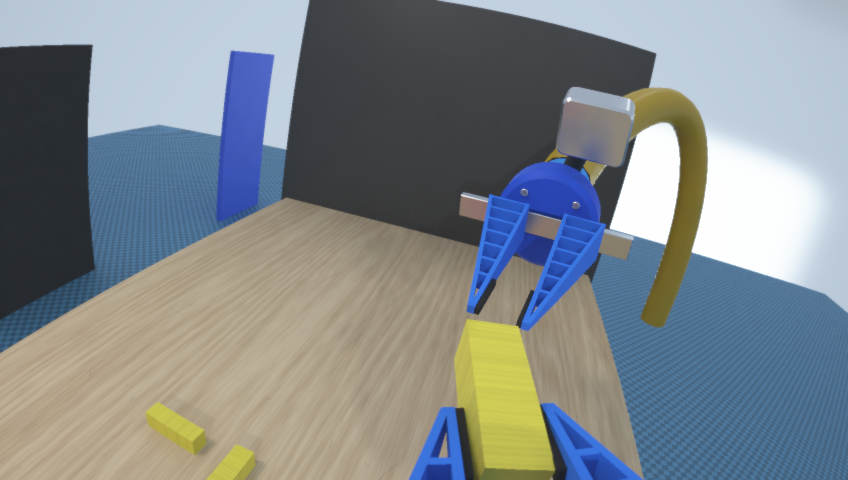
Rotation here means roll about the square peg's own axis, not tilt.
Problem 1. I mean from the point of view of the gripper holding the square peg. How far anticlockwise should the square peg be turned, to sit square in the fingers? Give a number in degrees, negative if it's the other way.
+11.0
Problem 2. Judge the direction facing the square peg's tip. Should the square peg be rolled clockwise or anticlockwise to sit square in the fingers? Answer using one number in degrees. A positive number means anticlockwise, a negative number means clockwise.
-11.0
